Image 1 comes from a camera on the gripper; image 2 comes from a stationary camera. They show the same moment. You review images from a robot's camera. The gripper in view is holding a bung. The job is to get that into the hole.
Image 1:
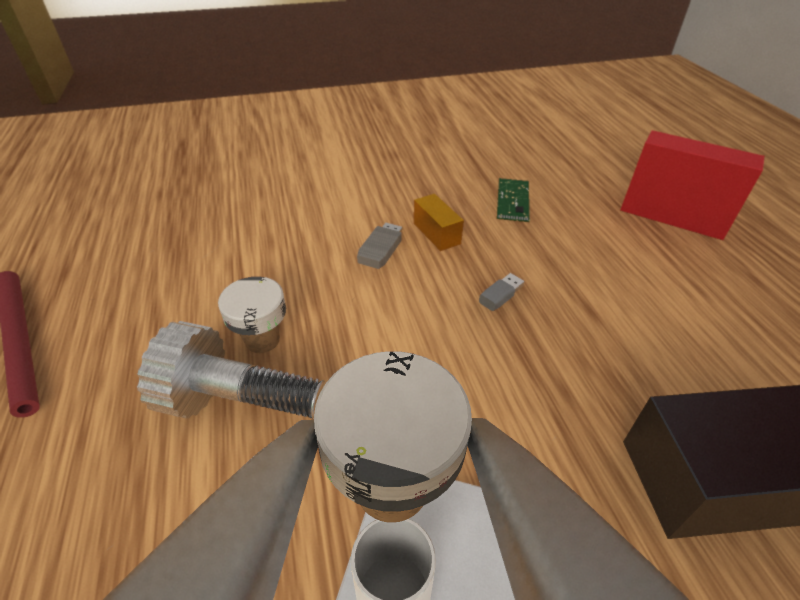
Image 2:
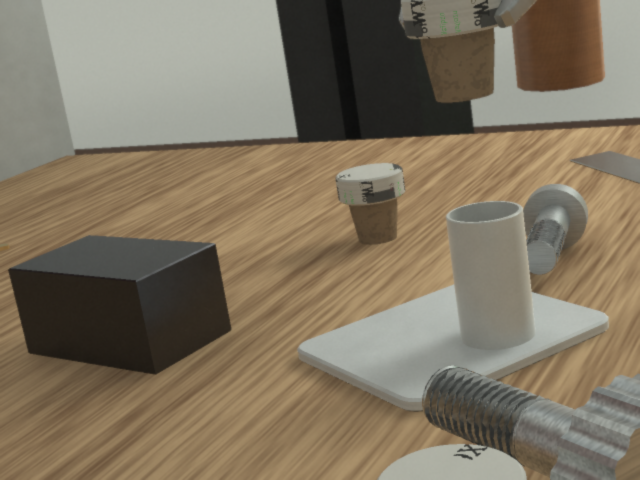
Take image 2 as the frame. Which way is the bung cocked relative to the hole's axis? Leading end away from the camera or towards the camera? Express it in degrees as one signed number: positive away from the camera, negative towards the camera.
0
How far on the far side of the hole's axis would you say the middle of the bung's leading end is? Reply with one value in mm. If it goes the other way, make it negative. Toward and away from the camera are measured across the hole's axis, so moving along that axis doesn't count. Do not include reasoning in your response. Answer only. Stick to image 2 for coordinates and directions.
-3
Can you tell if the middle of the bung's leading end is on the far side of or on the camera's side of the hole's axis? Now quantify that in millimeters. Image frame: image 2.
Camera's side, 3 mm
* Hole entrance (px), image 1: [393, 557]
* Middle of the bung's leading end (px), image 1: [392, 485]
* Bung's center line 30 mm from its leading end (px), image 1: [392, 427]
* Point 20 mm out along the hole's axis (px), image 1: [393, 534]
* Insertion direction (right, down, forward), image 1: [-0.01, 0.72, 0.70]
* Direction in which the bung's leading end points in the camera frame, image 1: [-0.02, 0.72, 0.70]
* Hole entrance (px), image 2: [483, 211]
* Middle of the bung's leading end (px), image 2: [464, 96]
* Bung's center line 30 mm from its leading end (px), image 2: [454, 11]
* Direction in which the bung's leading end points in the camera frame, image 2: [0.16, 0.95, 0.27]
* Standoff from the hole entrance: 44 mm
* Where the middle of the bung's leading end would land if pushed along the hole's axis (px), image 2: [478, 214]
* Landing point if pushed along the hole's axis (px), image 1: [392, 545]
